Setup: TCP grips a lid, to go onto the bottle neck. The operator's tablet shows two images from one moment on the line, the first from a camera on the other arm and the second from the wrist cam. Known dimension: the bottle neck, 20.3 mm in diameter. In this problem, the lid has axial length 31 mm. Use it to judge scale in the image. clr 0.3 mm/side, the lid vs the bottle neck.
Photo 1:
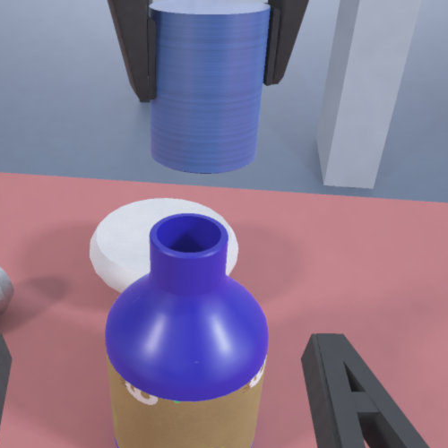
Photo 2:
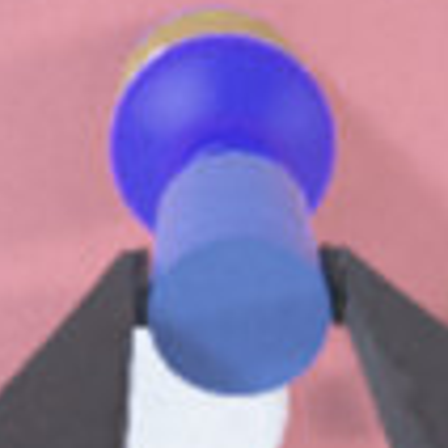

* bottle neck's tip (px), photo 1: (188, 233)
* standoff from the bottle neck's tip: 23.9 mm
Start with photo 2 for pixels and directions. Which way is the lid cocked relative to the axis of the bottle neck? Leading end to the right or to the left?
right
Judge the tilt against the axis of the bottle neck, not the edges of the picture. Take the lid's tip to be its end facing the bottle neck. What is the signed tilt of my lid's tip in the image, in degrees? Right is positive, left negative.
3°
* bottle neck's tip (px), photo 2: (233, 198)
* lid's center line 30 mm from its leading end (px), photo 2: (239, 318)
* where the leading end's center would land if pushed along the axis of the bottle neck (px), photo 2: (224, 179)
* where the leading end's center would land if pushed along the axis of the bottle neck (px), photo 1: (199, 240)
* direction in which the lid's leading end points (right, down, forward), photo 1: [0.00, 0.85, 0.53]
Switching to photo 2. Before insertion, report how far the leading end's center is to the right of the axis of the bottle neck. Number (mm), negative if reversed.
-0.9
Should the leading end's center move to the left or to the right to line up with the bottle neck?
right
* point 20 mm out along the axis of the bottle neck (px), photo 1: (190, 163)
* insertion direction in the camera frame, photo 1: [0.02, 0.80, 0.60]
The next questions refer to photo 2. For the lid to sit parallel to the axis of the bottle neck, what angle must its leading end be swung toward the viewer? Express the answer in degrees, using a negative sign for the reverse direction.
-5
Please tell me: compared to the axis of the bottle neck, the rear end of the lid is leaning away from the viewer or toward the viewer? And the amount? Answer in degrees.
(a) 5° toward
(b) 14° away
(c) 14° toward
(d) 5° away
d
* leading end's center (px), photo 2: (233, 223)
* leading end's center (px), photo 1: (202, 153)
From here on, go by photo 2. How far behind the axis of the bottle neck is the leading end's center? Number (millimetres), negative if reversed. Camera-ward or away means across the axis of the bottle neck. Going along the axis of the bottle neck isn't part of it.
-3.8
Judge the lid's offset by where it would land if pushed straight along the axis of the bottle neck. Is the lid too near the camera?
Yes
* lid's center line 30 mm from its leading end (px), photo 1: (209, 8)
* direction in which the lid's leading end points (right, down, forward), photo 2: [-0.01, -0.39, 0.92]
